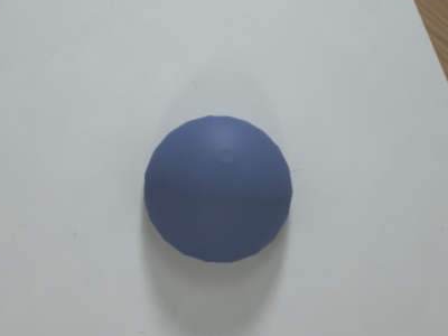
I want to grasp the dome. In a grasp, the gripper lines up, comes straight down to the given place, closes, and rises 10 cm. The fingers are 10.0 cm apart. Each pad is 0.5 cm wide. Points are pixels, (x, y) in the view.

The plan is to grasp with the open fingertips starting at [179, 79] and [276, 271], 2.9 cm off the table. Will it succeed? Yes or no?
No
